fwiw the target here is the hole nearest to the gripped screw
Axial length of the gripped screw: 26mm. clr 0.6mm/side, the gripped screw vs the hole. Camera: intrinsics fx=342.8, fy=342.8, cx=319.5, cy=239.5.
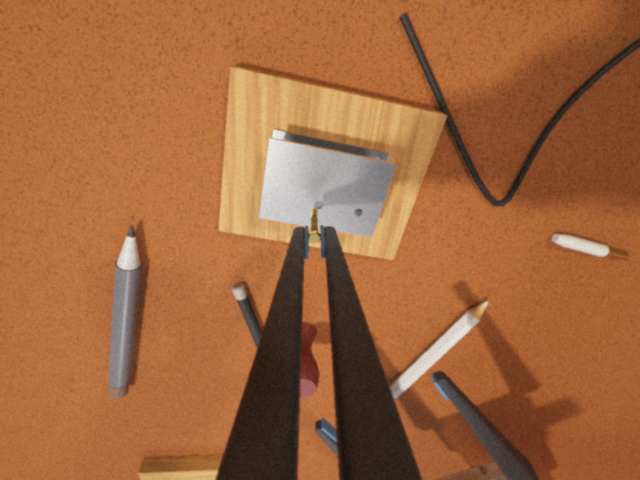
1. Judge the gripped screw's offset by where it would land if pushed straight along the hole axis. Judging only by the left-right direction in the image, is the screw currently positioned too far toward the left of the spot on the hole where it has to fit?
Yes
